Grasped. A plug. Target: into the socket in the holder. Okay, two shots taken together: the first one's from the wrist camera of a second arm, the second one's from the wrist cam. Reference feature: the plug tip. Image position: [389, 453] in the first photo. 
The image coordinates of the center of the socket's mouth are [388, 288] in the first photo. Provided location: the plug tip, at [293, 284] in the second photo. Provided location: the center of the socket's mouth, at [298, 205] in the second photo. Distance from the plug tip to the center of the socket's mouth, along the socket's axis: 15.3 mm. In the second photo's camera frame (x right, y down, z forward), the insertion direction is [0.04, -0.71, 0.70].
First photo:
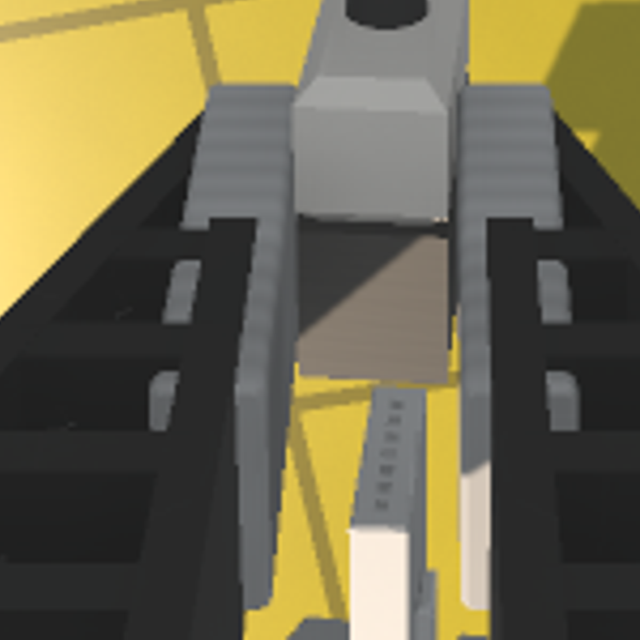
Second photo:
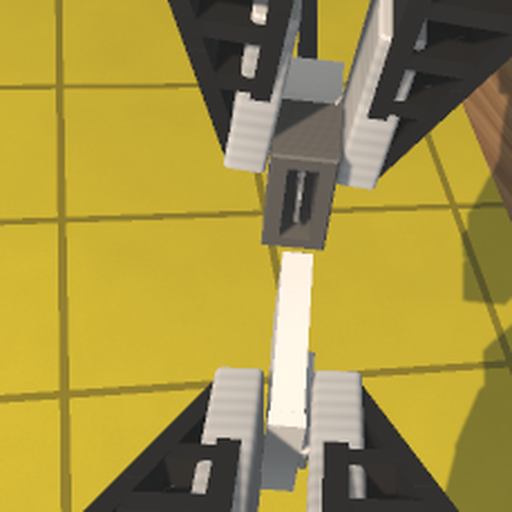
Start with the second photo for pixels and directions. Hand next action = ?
It's lined up and straight, so slide it straight in.
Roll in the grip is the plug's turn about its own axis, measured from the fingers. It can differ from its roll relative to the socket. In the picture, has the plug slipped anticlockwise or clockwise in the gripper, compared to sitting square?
clockwise
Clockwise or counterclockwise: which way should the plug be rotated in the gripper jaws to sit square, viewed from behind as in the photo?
Counterclockwise
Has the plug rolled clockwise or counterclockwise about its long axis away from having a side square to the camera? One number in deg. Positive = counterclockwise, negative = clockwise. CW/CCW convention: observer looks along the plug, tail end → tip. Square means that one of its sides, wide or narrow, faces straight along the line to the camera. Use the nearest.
-3
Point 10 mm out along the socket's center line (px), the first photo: [389, 397]
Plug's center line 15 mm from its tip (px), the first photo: [390, 607]
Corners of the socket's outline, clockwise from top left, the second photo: [287, 169], [320, 172], [309, 240], [278, 237]
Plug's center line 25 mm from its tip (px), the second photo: [282, 434]
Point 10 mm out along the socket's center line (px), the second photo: [295, 255]
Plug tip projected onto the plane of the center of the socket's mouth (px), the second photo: [298, 206]
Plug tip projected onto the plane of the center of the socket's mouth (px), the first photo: [388, 287]
